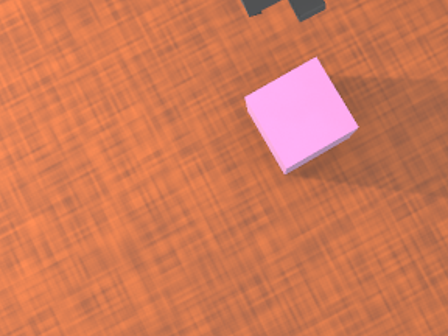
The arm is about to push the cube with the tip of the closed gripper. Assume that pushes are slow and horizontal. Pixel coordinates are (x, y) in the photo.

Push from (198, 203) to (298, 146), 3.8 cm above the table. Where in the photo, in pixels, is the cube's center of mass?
(299, 118)

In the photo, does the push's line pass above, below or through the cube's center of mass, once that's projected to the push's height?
Below it

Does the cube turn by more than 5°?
Yes.
